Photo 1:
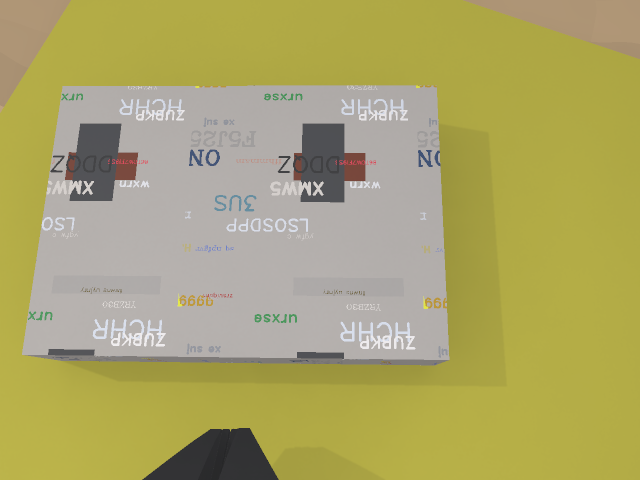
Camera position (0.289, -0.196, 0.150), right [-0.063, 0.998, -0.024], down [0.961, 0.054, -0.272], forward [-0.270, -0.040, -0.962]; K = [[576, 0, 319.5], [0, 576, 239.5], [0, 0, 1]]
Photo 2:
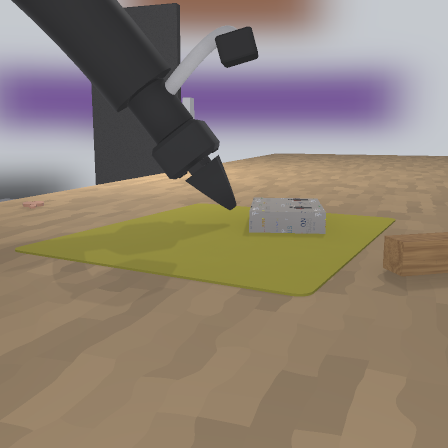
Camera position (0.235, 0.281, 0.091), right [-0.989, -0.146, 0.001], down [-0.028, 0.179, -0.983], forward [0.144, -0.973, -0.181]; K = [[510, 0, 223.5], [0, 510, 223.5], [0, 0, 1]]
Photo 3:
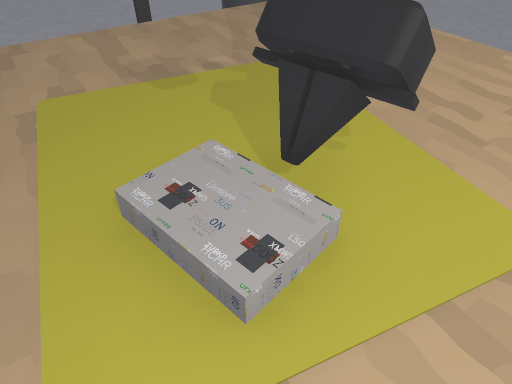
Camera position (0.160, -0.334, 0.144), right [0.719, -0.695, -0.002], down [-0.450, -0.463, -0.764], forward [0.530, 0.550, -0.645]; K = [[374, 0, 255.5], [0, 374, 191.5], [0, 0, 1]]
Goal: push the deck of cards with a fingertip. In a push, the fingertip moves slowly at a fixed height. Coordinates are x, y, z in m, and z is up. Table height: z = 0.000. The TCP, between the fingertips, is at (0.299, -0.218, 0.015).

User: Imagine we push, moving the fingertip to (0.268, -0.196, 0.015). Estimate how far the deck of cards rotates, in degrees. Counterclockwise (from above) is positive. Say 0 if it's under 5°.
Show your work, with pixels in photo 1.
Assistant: The push goes from (232, 441) to (337, 308).
In photo 1, it goes mostly up.
The center of mass is at (247, 224). Projected to the push's height, it's at (243, 217).
The push's line passes right of the center of mass.
Pushing up, right of the center of mass, turns it counterclockwise.
Answer: 16
